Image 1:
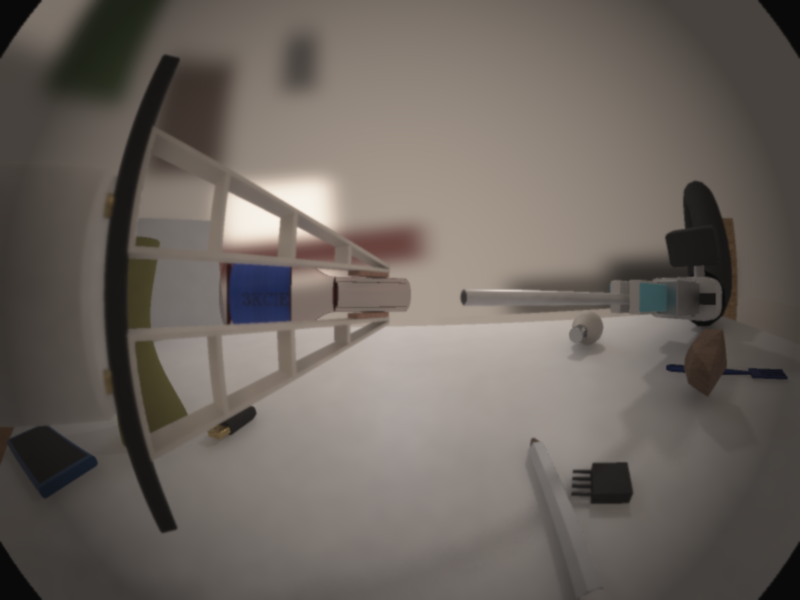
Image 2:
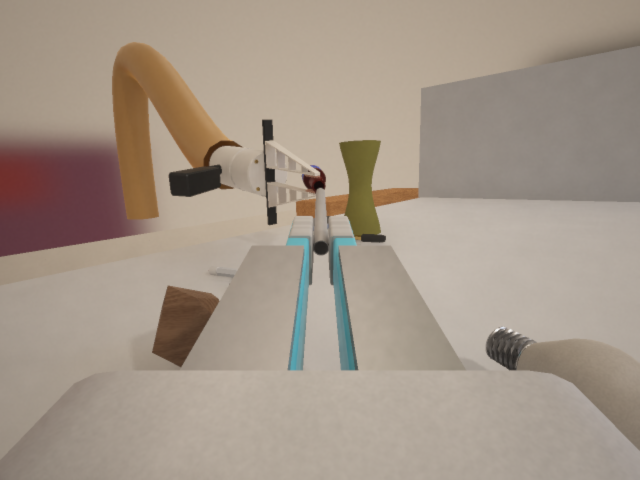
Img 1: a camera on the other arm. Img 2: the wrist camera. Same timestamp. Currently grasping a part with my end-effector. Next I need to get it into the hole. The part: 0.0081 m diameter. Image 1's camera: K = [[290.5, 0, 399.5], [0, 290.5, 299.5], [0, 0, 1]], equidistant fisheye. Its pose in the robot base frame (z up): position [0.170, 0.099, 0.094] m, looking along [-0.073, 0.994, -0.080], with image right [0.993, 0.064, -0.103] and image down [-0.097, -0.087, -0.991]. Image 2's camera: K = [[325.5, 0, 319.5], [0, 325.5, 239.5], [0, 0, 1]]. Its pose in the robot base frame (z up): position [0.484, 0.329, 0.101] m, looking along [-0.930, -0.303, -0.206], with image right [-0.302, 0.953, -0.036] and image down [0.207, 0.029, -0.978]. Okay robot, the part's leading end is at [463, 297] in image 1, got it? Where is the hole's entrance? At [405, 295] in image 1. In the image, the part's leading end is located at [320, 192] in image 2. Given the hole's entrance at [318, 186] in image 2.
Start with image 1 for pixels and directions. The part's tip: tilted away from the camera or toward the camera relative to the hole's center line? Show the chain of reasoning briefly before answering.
Tip at [463, 297]
50 mm back along its center line: [542, 298]
If it were straight, that would be at [536, 298]
The difference has a component of 6.8 px toward the camera
At about 1.26 px/mm, that's 6.8 / 1.26 = 5.4 mm
Its back end leans asin(5.4 / 50) = 6° that way, so its tip points away from the camera
So: Away

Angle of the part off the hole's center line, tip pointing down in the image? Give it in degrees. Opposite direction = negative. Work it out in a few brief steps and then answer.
Tip at [463, 297]
50 mm back along its center line: [542, 298]
If it were straight, that would be at [536, 298]
The difference has a component of 0.1 px up in the image
At about 1.78 px/mm, that's 0.1 / 1.78 = 0.1 mm
Its back end leans asin(0.1 / 50) = 0° that way
So: 0
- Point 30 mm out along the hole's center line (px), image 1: [463, 295]
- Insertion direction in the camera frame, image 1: [-0.94, 0.00, -0.34]
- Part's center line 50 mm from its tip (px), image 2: [320, 204]
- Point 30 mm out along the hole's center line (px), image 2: [322, 191]
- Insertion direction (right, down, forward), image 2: [-0.11, -0.32, 0.94]
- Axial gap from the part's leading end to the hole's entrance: 29.3 mm
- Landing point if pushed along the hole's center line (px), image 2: [317, 187]
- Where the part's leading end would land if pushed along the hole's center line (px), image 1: [406, 296]

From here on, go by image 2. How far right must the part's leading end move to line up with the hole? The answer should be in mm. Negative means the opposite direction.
1.4

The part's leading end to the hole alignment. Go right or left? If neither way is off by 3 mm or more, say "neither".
neither
